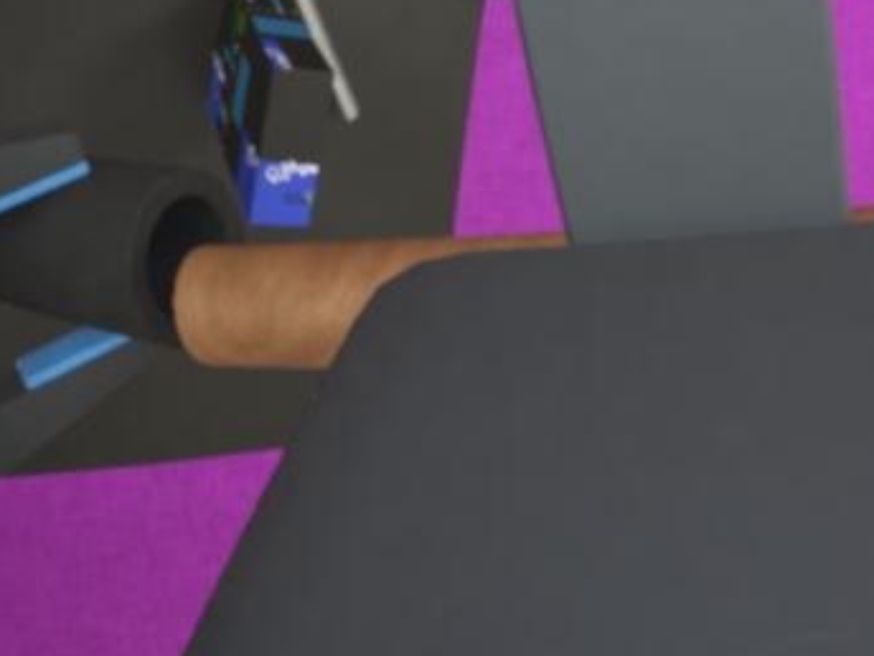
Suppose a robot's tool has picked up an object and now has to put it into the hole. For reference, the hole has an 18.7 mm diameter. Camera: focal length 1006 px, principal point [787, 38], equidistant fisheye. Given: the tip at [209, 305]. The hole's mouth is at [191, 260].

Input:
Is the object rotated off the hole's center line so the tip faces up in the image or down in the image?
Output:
Down
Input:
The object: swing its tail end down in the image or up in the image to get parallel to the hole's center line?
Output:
Down
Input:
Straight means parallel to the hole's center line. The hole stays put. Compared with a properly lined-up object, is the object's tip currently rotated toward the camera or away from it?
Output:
The tip is rotated 5° toward the camera.
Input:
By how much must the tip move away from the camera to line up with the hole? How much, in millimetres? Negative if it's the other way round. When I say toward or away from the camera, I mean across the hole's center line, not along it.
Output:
+6.0
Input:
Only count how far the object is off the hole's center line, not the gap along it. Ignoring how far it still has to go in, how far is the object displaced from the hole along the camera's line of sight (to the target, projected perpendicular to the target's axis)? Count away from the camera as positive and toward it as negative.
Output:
-6.0 mm
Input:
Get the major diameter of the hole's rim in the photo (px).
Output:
127
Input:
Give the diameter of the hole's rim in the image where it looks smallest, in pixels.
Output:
82
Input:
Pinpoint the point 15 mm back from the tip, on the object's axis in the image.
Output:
[300, 305]
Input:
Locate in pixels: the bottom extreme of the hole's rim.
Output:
[184, 322]
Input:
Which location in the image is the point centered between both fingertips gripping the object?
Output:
[778, 265]
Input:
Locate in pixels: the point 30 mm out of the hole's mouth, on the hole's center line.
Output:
[355, 285]
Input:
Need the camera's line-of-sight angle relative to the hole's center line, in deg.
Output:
48
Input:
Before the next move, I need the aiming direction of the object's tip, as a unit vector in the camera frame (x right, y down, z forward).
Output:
[-0.99, 0.10, 0.04]
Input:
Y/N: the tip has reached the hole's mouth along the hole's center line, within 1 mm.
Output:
No
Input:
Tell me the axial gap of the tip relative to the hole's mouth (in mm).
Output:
9.9
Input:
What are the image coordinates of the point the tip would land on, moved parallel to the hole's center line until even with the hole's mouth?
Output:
[159, 295]
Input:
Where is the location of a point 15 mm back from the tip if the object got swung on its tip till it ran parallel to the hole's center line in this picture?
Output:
[294, 321]
